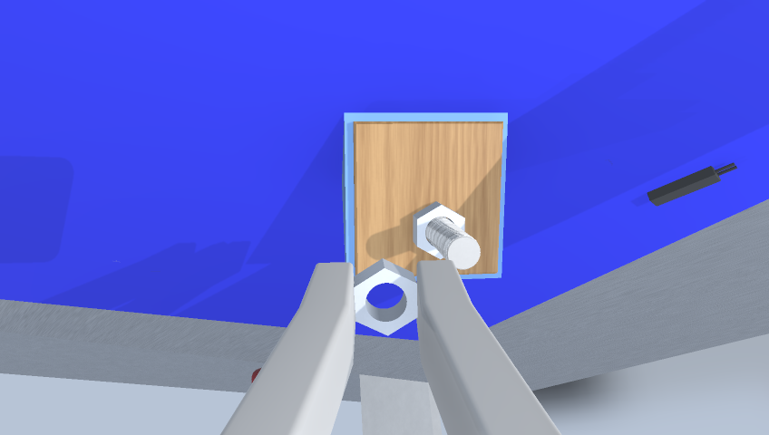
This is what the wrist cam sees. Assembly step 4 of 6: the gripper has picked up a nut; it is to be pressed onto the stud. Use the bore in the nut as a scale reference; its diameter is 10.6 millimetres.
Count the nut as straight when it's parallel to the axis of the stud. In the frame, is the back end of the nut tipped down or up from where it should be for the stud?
down
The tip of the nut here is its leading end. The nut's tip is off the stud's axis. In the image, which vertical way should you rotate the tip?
Down
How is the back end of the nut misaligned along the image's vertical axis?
Tilted down
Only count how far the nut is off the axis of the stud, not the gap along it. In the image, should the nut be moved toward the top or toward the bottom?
Top
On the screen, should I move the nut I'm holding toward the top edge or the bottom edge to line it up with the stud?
top
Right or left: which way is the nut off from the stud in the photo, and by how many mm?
Left, 22.7 mm
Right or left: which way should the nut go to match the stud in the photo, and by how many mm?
Right, 22.7 mm
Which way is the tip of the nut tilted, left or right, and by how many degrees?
Right, 3 degrees
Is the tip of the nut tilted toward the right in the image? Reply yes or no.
yes
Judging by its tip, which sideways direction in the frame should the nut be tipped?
Left
